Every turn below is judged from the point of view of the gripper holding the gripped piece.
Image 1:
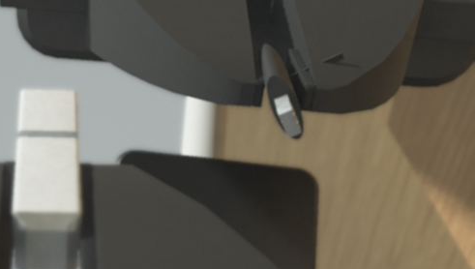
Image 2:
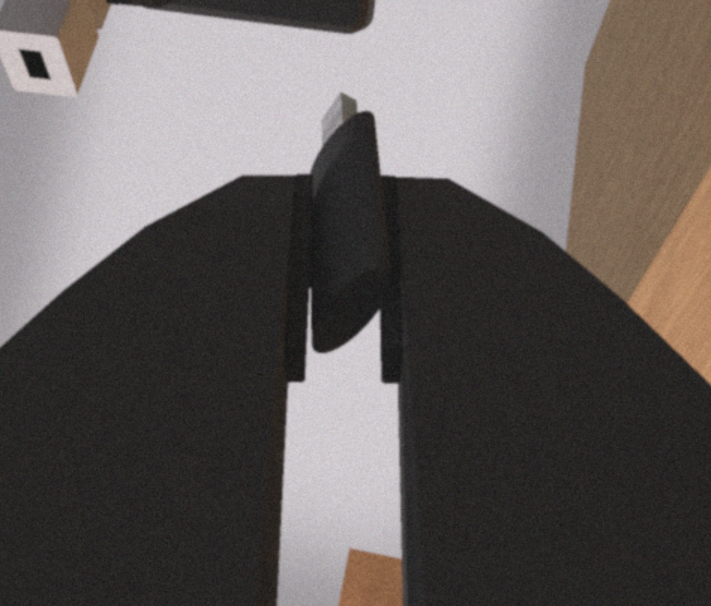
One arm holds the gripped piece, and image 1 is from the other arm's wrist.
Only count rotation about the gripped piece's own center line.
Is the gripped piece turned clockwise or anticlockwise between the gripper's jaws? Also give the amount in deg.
31 deg clockwise
